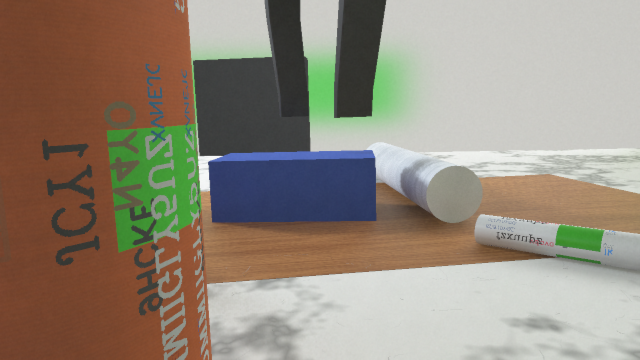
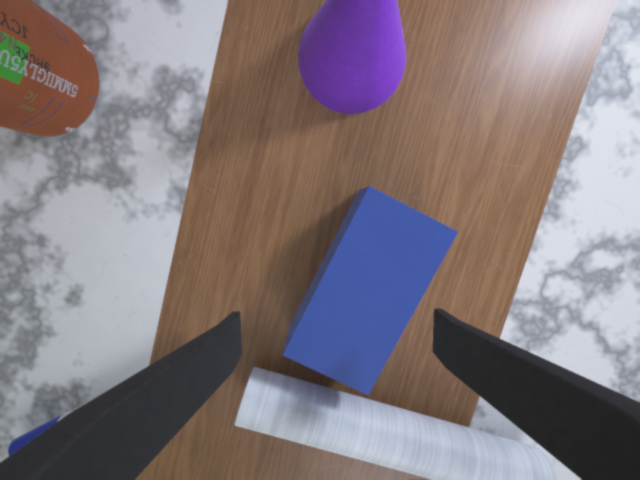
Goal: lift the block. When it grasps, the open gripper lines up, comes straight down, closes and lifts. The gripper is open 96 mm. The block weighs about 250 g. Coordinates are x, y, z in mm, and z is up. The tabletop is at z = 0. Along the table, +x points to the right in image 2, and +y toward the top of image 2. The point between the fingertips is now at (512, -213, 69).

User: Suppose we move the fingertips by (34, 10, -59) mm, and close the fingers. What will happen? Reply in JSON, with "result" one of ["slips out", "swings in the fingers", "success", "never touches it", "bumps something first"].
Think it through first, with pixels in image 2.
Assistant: Open fingertips: (310, 283) and (449, 281)
Their height above the table: 11 mm
Way in: a finger hits the block at (303, 316).
Answer: {"result": "bumps something first"}

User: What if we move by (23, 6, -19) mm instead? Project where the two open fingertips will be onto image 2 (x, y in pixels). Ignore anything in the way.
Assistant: (291, 309) and (461, 306)

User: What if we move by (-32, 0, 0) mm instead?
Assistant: (177, 333) and (370, 331)

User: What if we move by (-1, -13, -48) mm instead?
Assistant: (257, 322) and (403, 320)

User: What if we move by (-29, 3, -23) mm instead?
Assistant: (199, 311) and (366, 309)
